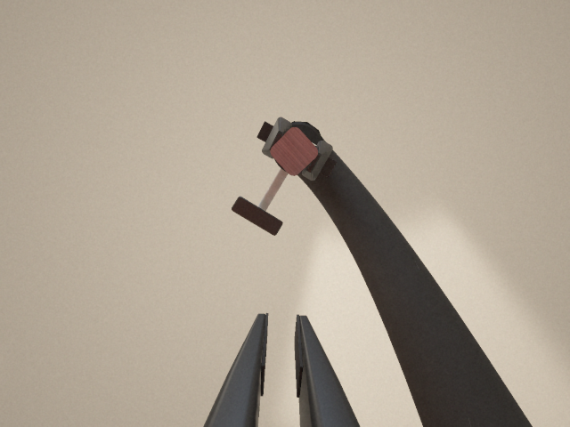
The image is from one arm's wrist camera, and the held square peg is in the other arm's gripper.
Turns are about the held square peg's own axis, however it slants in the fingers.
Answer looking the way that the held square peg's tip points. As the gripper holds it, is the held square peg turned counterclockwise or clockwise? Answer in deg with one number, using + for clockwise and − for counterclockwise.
-18
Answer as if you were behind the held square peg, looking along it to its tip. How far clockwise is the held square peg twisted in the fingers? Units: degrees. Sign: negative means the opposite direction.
-18
